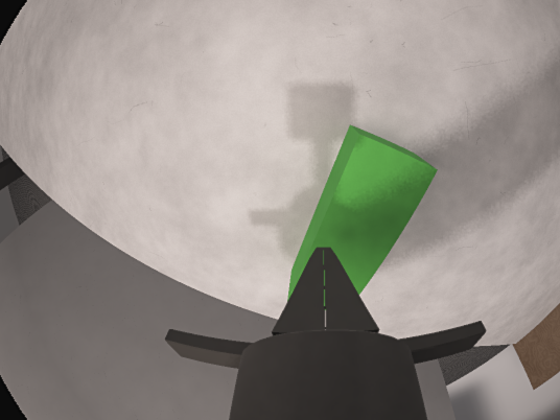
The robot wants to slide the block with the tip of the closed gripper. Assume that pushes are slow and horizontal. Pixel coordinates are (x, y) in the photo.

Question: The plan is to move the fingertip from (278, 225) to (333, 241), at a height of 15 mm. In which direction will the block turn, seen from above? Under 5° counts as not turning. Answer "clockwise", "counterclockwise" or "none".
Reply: counterclockwise

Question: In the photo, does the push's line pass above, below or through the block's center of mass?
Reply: Below it

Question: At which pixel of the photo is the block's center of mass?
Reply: (348, 232)
